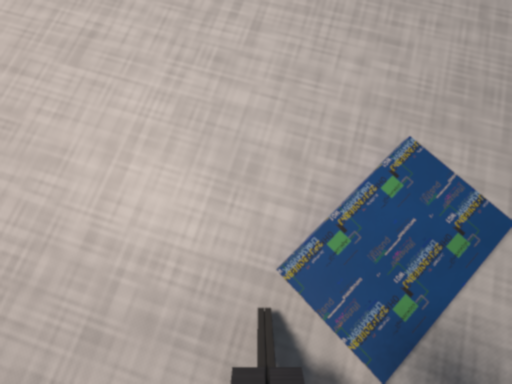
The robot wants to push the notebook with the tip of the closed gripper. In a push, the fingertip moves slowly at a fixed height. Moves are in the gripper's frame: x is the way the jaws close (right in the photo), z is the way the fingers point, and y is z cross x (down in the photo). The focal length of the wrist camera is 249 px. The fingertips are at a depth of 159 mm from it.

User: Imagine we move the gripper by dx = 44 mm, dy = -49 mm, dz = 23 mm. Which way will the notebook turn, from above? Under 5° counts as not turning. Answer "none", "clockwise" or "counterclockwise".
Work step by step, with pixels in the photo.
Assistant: The push goes from (264, 323) to (326, 236).
In the photo, it goes mostly up.
The center of mass is at (393, 246).
The push's line passes left of the center of mass.
Pushing up, left of the center of mass, turns it clockwise.
Answer: clockwise

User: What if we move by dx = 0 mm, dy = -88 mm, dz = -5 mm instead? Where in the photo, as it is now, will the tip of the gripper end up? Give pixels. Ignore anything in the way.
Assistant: (263, 188)

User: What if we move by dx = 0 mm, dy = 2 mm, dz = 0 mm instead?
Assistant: (264, 325)

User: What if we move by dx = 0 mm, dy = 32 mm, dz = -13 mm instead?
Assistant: (265, 383)

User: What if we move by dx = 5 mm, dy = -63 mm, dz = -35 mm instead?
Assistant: (277, 256)
